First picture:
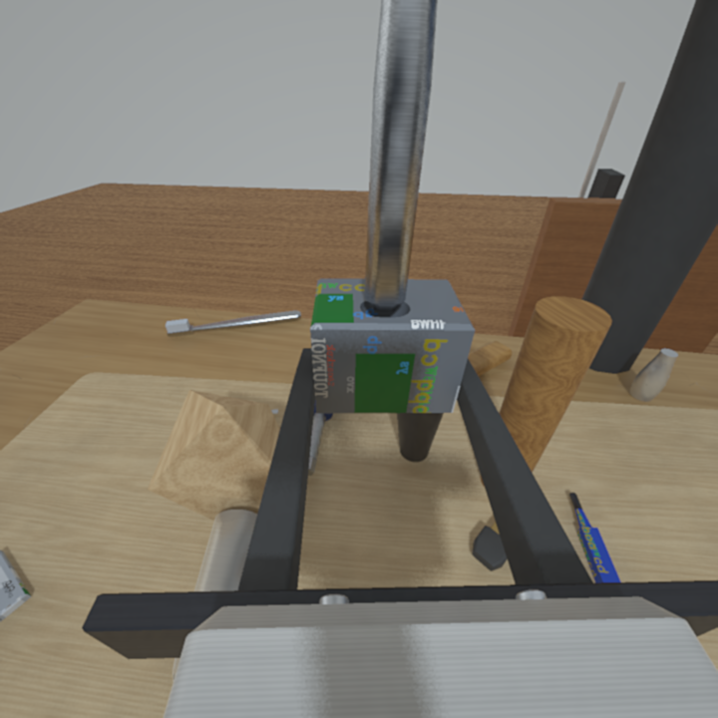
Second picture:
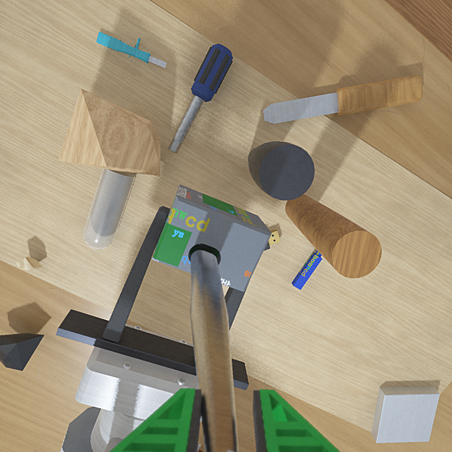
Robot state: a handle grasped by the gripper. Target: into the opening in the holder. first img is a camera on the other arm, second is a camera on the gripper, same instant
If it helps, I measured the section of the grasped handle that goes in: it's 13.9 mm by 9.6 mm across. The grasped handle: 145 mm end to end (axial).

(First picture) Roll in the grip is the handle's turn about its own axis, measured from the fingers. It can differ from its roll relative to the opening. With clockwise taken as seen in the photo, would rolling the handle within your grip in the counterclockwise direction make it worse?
No
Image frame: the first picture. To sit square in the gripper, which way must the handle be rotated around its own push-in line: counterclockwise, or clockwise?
It must be rotated counterclockwise, by 23 degrees.
